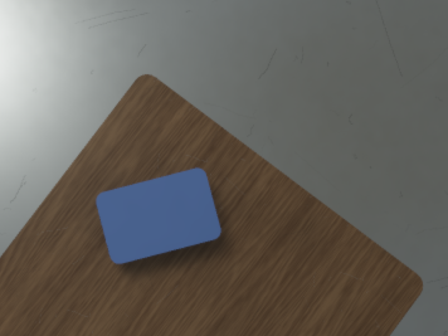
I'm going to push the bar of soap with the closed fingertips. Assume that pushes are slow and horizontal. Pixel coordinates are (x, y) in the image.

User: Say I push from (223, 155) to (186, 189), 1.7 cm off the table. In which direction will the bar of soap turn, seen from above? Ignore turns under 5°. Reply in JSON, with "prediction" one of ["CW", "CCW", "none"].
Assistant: {"prediction": "none"}
